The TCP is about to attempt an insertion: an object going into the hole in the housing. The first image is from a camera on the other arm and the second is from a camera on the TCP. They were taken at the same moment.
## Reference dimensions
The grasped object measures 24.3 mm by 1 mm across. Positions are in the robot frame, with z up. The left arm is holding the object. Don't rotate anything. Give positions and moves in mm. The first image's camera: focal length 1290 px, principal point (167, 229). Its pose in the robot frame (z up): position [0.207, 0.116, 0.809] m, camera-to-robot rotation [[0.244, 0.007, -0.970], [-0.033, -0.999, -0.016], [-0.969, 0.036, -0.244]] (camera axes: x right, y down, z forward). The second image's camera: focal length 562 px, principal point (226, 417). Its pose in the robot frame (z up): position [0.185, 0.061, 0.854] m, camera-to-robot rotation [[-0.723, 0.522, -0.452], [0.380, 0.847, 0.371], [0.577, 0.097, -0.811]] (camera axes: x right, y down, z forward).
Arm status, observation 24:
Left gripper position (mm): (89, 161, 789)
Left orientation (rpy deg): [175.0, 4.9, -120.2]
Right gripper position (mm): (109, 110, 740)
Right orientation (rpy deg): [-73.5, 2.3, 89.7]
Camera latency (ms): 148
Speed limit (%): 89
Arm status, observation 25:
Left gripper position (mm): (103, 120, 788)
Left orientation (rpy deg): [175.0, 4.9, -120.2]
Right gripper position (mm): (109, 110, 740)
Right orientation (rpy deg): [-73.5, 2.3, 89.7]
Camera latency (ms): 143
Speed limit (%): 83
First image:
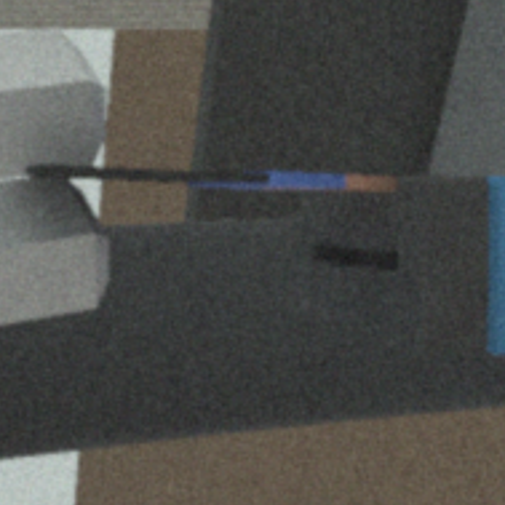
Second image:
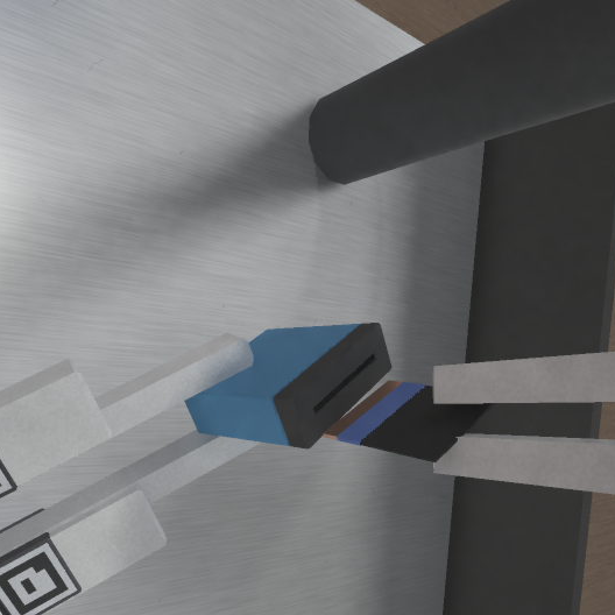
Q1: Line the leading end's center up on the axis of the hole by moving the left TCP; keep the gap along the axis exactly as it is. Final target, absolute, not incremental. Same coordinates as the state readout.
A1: (102, 114, 788)
